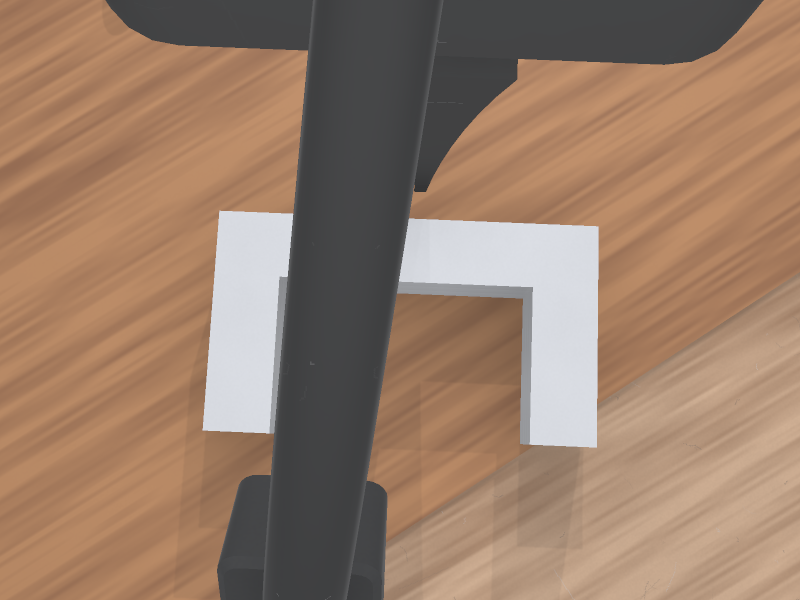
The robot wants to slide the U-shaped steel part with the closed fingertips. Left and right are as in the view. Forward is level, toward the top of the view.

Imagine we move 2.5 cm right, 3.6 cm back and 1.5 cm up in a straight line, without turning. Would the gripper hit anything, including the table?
Yes.
